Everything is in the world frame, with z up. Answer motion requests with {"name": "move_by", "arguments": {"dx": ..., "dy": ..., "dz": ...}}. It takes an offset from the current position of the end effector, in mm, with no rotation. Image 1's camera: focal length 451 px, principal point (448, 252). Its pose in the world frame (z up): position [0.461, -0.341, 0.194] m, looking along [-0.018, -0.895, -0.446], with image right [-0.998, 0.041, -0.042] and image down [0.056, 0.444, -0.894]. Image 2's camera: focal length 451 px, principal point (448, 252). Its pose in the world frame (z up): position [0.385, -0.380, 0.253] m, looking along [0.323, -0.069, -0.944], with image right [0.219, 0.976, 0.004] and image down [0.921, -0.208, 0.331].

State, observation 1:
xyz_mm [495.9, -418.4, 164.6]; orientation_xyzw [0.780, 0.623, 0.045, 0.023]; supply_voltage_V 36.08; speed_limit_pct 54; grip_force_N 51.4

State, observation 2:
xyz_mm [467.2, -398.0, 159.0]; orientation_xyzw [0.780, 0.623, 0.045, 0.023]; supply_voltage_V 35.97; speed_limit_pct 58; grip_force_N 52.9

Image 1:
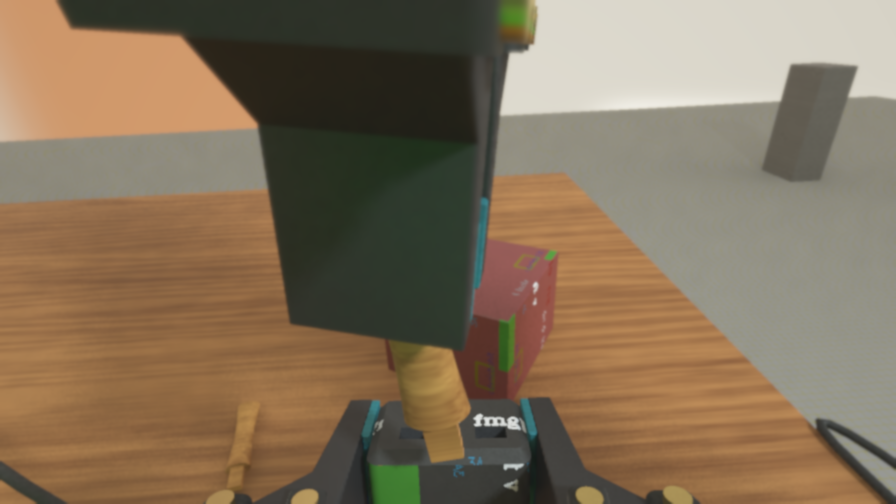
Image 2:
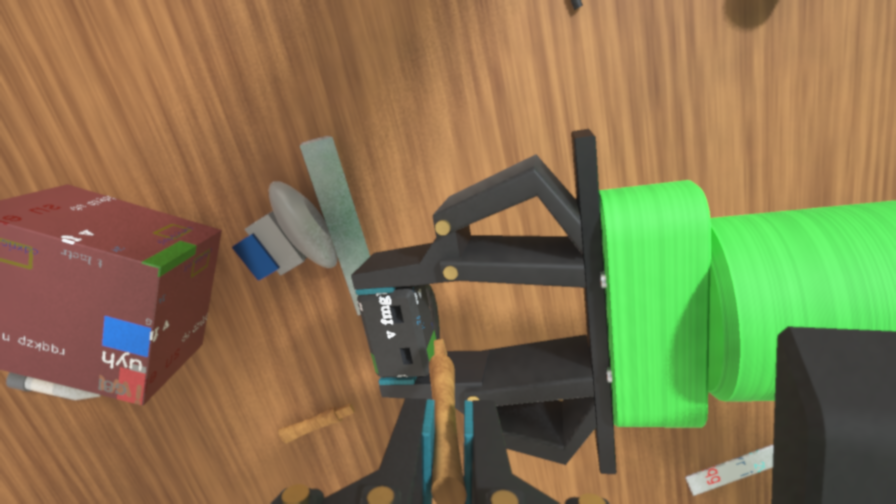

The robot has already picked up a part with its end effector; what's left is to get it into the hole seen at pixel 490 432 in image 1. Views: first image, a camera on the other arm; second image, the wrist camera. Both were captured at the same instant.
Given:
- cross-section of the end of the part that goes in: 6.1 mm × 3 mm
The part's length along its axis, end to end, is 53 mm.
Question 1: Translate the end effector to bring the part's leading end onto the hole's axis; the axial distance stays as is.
{"name": "move_by", "arguments": {"dx": -9.9, "dy": -14.7, "dz": -2.8}}
